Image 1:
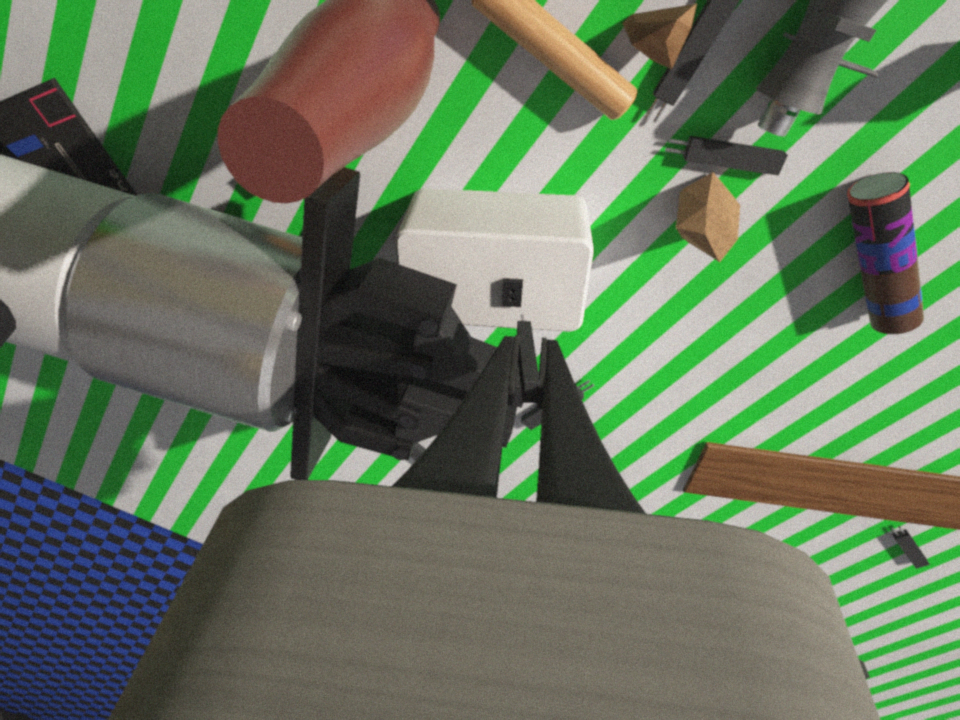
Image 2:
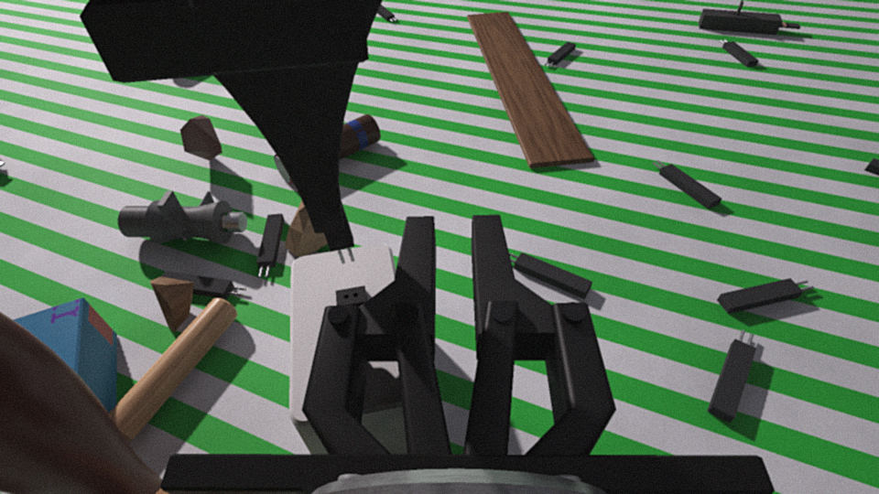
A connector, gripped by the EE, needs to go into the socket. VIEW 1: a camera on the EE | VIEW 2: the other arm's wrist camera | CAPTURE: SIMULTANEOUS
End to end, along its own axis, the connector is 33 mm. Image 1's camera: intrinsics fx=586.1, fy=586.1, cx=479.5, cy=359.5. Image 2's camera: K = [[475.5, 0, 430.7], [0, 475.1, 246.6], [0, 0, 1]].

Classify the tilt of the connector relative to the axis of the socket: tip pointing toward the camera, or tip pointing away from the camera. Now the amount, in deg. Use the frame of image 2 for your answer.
toward, 5 degrees
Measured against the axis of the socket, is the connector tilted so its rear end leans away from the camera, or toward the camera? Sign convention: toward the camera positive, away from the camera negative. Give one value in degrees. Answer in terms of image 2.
-5
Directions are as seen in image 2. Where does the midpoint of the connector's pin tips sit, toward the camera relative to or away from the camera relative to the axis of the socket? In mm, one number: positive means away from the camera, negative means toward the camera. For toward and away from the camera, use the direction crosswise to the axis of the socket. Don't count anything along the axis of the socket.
3.0
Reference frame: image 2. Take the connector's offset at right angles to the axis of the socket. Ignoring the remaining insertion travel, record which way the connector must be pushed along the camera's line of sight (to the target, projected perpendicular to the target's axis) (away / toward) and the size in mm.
Toward, 3.0 mm
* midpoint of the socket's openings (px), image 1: (512, 294)
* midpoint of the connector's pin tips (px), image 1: (521, 319)
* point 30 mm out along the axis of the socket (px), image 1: (507, 360)
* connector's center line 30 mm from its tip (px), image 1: (530, 384)
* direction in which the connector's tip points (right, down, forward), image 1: [0.00, -0.55, 0.83]
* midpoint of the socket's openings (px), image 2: (350, 295)
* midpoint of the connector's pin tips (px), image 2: (348, 261)
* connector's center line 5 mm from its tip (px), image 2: (343, 247)
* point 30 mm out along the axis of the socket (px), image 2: (330, 214)
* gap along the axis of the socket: 10.3 mm
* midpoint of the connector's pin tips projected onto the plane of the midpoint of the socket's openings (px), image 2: (354, 286)
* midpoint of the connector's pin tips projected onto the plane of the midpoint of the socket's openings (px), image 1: (522, 299)
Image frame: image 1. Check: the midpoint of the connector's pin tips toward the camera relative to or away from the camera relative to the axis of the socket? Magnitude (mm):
away, 1.2 mm
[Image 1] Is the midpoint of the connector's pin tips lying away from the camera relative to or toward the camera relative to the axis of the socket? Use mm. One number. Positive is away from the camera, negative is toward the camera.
1.2
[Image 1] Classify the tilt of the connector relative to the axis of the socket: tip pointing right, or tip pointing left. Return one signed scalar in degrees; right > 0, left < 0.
-5
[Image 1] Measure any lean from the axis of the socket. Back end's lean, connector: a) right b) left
a
